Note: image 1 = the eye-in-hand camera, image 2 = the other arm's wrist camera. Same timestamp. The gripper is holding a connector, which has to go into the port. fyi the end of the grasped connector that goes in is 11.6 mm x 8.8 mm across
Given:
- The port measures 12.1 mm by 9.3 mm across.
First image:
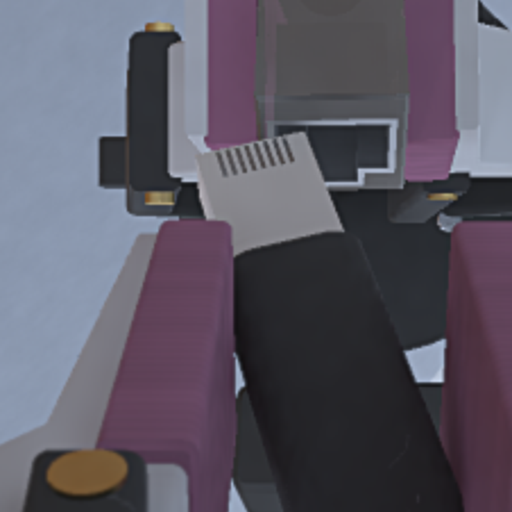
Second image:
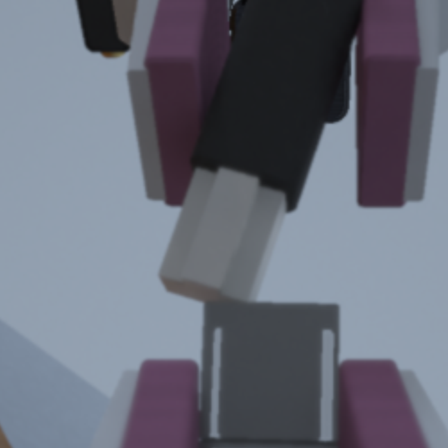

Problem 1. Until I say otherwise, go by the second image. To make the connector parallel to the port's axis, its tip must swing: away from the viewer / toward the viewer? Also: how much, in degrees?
0°
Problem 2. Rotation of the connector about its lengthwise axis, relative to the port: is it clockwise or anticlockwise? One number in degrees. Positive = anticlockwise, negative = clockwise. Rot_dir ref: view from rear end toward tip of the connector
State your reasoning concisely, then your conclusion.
Across its tip, its midline runs from (161, 284) to (248, 310)
Matched to the port, that would run from (161, 283) to (248, 311)
So it's rolled about 2° clockwise
Answer: -2
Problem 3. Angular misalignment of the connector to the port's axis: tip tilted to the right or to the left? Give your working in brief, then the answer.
Tip at (204, 297)
30 mm back along its center line: (279, 84)
If it were straight, that would be at (213, 73)
The difference has a component of 65.9 px to the right
At about 7.69 px/mm, that's 65.9 / 7.69 = 8.6 mm
Its rear end leans asin(8.6 / 30) = 17° that way, so its tip points to the left
Answer: Left
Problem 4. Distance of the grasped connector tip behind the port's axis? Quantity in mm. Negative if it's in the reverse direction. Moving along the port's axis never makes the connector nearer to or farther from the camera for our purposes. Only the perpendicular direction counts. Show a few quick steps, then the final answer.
The second image: tip at (204, 297), port at (272, 316)
The first image: tip at (250, 162), port at (332, 147)
Let g be the gap along the axis, d the offset away from the second image's camera, and s the offset to the right in the second image
s ≈ -8.5 mm
In the second image it looks 2.1 mm out along the axis: 0.97 g - 0.23 d - 0.01 s = 2.1
In the first image it looks 1.5 mm out along the axis: 0.76 g - 0.65 d - 0.04 s = 1.5
Solving: g = 2.3 mm, d = 0.9 mm
Answer: 0.9
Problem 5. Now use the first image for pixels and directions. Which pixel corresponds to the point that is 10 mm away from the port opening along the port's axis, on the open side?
(333, 222)
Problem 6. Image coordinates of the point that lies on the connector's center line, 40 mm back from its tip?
(368, 499)
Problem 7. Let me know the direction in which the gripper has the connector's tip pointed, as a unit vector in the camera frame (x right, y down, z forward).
[-0.28, -0.76, 0.58]
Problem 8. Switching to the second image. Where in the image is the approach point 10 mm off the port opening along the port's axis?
(275, 238)
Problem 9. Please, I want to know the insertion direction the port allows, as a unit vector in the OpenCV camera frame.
[-0.03, 0.99, -0.16]
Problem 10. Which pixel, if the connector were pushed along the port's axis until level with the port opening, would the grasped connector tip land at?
(204, 315)
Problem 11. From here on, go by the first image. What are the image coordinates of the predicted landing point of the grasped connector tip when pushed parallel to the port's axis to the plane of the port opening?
(251, 146)
